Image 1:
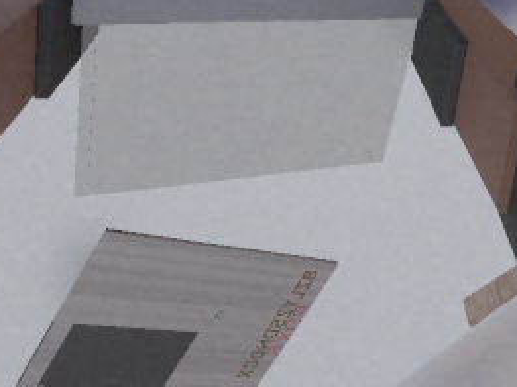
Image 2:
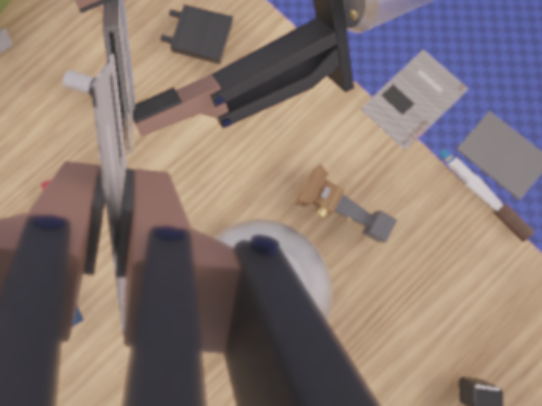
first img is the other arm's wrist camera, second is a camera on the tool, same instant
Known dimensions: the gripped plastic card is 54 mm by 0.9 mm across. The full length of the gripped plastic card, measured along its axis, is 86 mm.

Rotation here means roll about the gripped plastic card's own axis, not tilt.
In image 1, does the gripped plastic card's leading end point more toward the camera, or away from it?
Toward
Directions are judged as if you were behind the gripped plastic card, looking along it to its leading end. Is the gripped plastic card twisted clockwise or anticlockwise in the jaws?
Anticlockwise
